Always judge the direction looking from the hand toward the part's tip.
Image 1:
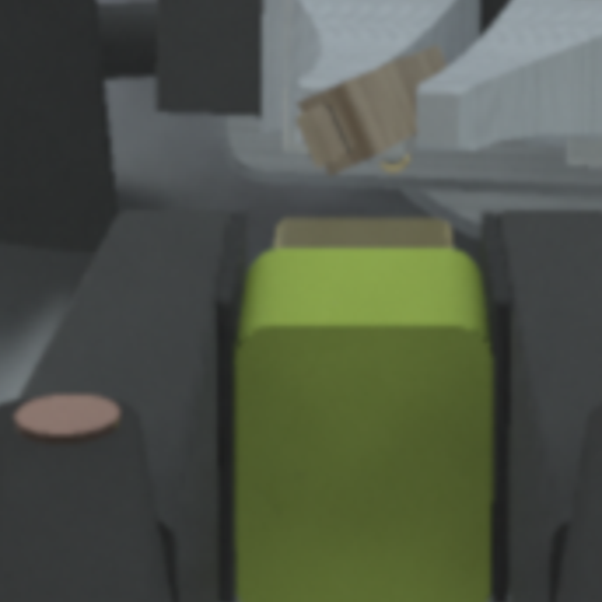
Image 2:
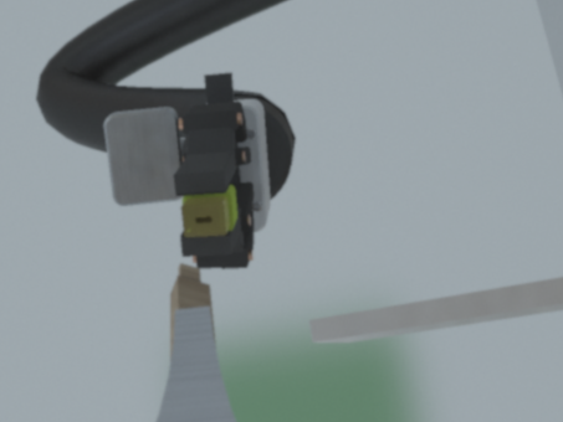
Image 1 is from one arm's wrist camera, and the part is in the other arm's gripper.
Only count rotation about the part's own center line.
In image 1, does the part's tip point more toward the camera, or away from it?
toward
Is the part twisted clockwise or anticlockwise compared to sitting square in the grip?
clockwise
